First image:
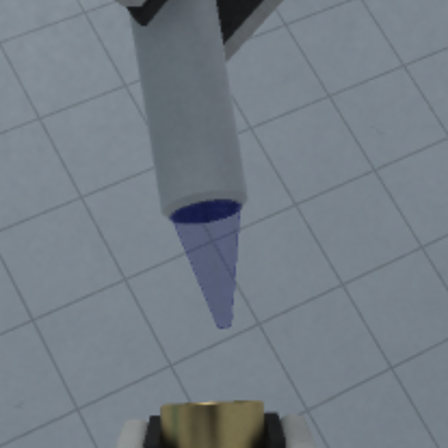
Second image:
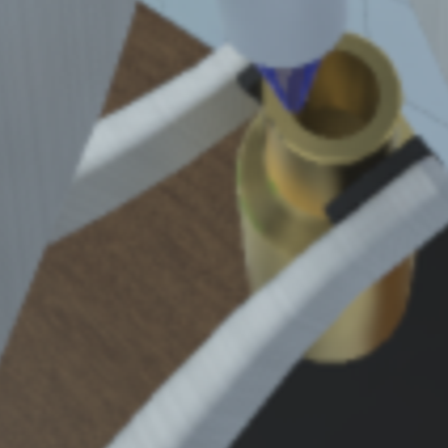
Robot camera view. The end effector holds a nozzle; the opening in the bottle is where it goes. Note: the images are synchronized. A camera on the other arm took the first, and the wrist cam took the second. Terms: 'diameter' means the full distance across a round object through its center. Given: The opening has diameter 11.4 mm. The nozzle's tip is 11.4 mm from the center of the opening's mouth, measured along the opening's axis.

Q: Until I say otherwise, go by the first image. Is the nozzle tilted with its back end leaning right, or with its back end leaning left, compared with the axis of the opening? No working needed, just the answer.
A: Left
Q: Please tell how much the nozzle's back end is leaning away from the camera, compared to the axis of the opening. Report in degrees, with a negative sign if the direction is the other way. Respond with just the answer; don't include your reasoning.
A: 2
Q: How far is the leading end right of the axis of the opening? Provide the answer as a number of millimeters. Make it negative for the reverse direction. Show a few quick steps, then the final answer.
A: Leading end at (224, 327), opening at (211, 402)
Gap along the axis ≈ 11.4 mm
Pushed straight in, it lands at (227, 401)
Its miss has a component of 16.0 px right
Scale that way ≈ 6.29 px/mm
Offset = 16.0 / 6.29 = 2.5 mm
=> 2.5
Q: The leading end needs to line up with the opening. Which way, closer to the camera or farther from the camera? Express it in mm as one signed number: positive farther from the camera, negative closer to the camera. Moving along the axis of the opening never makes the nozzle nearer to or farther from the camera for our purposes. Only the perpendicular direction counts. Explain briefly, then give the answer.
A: The first image: leading end at (224, 327), opening at (211, 402)
The second image: leading end at (293, 103), opening at (333, 93)
Let g be the gap along the axis, d the offset away from the first image's camera, and s the offset to the right in the first image
s ≈ 2.5 mm
In the first image it looks 11.4 mm out along the axis: 1.0 g - 0.01 d = 11.4
In the second image it looks -4.5 mm across the axis (right is positive): 0.81 d + 0.58 s = -4.5
Solving: g = 11.3 mm, d = -7.3 mm
=> 7.3
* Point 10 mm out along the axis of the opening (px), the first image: (209, 341)
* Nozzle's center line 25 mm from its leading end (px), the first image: (198, 167)
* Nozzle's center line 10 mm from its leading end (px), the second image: (288, 56)
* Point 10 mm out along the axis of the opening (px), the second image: (333, 57)
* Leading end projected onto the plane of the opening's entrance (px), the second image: (294, 142)
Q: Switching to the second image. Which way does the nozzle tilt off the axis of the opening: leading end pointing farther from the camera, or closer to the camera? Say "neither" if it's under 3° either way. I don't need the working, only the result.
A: Closer
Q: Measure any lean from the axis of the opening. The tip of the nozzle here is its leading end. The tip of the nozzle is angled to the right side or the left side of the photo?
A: It is angled to the right side.
